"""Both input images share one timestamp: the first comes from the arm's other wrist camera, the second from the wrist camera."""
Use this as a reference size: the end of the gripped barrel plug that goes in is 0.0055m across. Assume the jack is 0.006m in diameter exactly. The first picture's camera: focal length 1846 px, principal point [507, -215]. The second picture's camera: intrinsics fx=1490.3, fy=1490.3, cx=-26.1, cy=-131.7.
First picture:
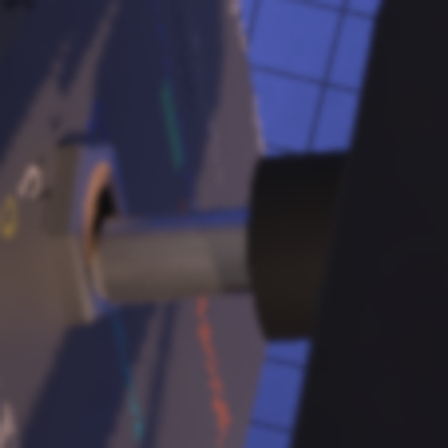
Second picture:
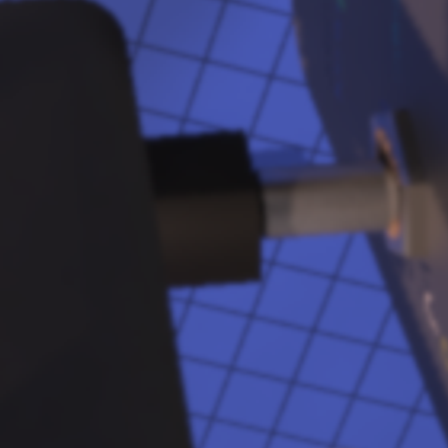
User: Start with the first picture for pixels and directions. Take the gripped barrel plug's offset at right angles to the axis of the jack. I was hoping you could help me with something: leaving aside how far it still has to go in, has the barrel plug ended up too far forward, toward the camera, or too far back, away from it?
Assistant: forward
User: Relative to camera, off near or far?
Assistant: Near
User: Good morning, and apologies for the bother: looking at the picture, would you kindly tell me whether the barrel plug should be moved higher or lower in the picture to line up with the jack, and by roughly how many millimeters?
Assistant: Higher, by 2.0 mm
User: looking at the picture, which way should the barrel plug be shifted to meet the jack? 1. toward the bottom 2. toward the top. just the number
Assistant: 2
